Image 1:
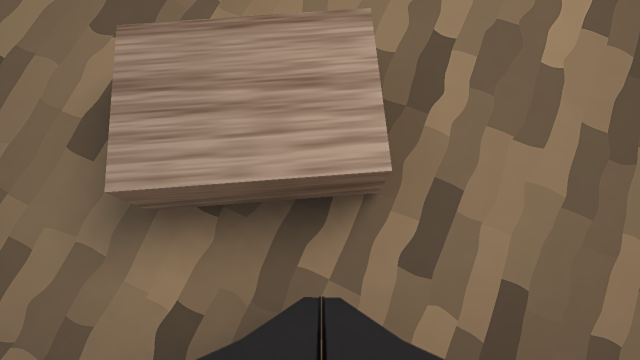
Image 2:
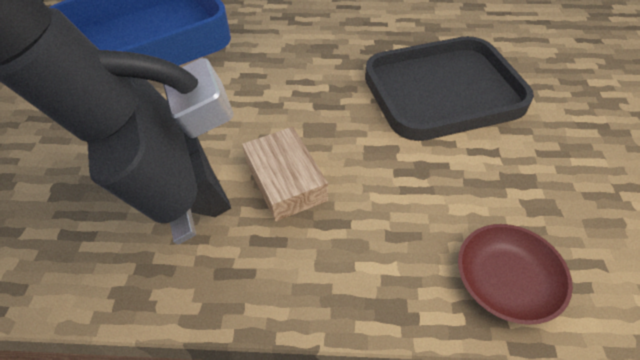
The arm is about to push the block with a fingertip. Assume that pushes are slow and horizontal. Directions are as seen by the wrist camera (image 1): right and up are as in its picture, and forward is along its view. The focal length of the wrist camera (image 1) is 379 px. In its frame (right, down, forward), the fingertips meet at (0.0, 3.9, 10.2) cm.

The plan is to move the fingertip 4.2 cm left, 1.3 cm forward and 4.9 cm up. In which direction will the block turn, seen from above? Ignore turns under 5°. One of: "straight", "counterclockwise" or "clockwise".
clockwise

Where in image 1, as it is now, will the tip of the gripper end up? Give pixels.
(182, 146)

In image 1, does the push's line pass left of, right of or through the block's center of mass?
Left of it

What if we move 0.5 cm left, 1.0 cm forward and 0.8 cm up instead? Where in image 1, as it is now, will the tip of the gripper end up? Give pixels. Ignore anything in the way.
(303, 283)

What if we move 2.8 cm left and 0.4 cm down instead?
(215, 338)
